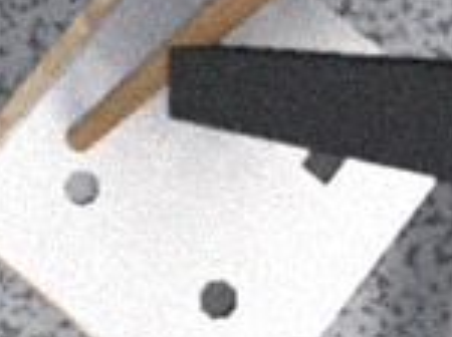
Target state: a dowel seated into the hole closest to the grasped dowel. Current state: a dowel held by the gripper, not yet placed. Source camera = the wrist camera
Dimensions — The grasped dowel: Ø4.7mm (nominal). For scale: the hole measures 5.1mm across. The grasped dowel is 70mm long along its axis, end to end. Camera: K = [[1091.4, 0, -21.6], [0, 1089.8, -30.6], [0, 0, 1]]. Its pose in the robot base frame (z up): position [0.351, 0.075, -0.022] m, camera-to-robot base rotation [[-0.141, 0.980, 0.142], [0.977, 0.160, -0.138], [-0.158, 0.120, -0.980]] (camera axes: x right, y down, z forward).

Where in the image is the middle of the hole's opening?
[81, 188]
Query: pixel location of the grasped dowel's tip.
[78, 139]
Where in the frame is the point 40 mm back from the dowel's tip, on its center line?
[191, 40]
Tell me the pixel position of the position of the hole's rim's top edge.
[81, 171]
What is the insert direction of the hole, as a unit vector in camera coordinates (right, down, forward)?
[-0.02, 0.10, 0.99]
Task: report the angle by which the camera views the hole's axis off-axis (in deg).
9 degrees
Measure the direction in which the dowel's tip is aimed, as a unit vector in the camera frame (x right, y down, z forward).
[-0.28, 0.45, 0.85]
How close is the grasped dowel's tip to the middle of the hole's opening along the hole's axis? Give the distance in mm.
Unclear from nearly end-on: about 0 to 4 mm. A side view would help.
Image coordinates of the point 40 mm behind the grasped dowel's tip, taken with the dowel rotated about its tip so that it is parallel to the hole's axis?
[115, 155]
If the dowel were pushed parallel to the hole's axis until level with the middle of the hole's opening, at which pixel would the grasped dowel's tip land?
[77, 139]
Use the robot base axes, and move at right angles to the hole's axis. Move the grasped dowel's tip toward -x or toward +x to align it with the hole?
+x
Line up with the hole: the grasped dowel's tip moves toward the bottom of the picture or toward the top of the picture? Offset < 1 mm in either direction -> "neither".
down
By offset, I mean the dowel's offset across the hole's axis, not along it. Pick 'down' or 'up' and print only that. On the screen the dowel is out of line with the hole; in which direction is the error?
up
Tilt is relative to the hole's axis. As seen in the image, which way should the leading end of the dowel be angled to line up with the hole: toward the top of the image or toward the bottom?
top
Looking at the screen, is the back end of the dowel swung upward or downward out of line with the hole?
upward
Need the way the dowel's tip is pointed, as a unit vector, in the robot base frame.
[0.60, -0.32, -0.73]
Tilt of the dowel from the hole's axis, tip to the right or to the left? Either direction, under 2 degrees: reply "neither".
left
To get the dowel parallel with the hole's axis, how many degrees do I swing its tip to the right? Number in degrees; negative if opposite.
15
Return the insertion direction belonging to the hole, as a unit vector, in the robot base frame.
[0.25, -0.14, -0.96]
